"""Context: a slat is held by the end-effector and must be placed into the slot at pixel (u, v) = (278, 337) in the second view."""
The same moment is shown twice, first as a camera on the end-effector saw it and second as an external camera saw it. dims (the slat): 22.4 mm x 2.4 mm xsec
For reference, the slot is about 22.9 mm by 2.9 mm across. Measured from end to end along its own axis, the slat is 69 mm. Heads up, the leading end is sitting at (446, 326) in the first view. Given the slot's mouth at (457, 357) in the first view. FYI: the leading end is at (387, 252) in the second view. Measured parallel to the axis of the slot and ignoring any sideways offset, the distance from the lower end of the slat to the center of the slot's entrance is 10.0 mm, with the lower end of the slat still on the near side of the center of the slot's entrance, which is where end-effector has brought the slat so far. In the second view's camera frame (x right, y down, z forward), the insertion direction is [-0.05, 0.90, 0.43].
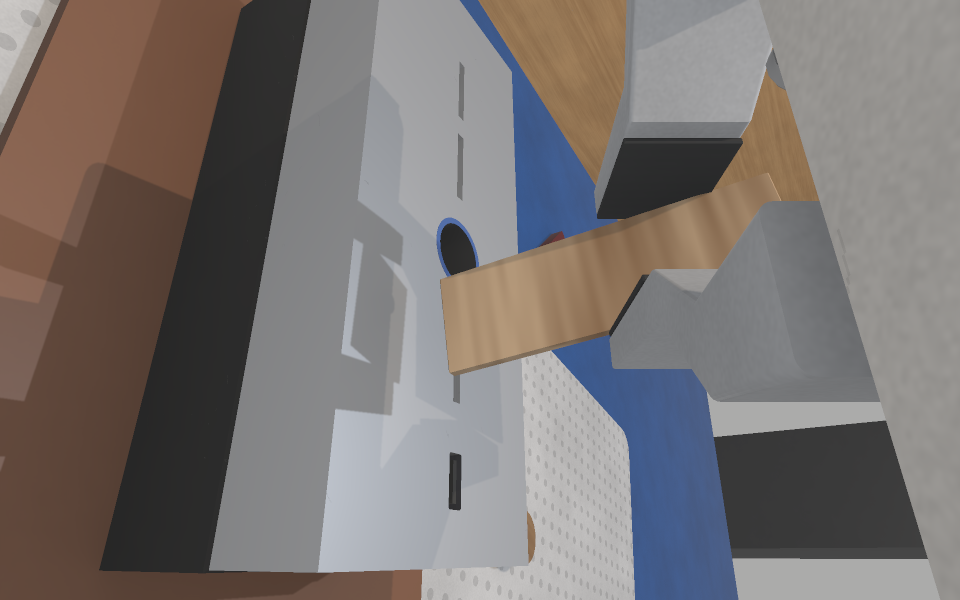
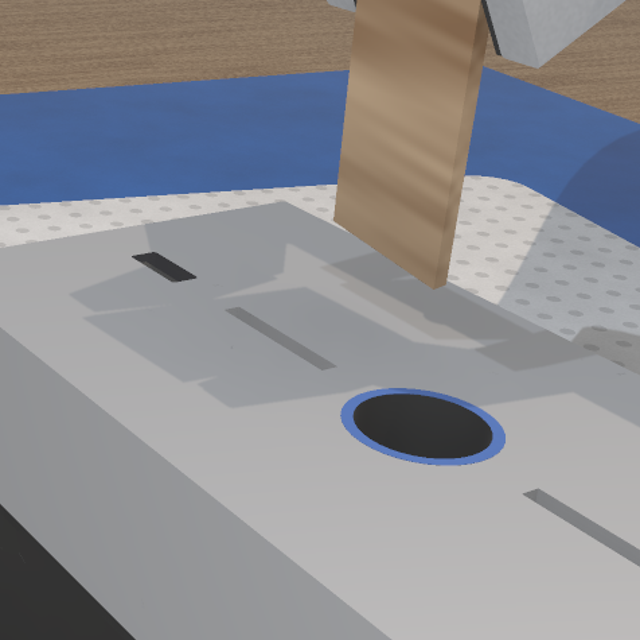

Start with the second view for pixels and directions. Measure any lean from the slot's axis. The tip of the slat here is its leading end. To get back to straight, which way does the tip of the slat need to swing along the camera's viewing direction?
Toward the camera

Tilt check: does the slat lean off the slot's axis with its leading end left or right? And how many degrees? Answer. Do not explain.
Right, 1 deg

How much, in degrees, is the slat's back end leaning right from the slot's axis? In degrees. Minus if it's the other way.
-1

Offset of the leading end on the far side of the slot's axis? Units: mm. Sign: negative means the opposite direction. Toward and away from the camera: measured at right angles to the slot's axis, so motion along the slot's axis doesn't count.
13.2

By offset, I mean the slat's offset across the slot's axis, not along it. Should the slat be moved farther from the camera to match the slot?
No
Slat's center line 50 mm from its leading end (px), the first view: (681, 256)
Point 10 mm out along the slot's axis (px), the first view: (491, 350)
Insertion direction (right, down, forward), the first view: [-0.85, 0.22, 0.48]
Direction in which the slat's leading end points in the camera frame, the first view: [-0.91, 0.28, 0.30]
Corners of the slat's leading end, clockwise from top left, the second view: (333, 222), (345, 217), (445, 285), (433, 290)
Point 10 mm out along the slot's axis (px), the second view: (286, 273)
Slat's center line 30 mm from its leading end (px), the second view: (413, 65)
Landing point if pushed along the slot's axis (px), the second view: (377, 314)
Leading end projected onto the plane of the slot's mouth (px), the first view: (409, 335)
